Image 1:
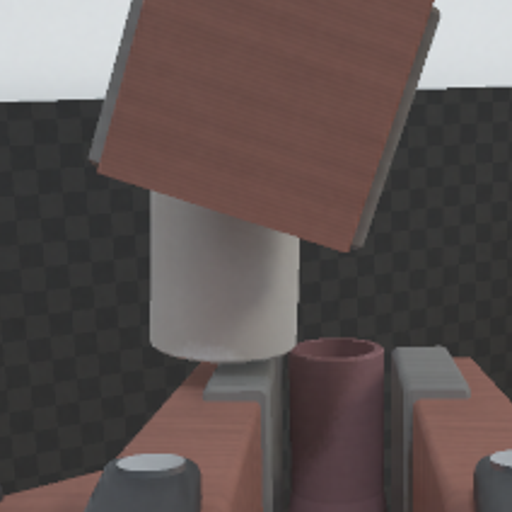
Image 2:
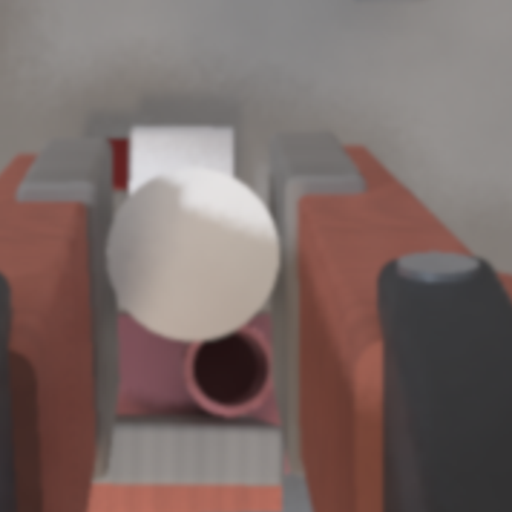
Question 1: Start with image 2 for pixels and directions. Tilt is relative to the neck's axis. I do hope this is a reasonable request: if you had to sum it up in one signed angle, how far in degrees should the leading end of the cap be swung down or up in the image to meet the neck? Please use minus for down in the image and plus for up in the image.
-3°
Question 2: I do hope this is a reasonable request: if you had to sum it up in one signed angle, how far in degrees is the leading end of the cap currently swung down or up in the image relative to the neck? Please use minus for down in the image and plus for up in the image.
+3°
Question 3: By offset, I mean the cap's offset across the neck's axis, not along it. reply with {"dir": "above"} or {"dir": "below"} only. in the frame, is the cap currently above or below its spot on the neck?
{"dir": "above"}
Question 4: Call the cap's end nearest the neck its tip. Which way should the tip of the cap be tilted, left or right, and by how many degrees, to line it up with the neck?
Left, 2 degrees
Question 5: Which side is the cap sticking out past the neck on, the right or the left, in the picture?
left
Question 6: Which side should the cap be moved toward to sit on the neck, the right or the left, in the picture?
right
